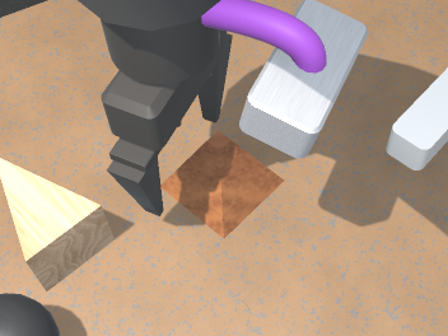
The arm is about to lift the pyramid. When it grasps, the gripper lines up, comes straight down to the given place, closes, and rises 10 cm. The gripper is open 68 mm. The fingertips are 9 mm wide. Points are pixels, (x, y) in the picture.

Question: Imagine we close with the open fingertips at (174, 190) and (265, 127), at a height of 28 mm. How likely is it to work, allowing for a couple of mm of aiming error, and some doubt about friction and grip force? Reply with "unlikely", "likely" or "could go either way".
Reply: could go either way
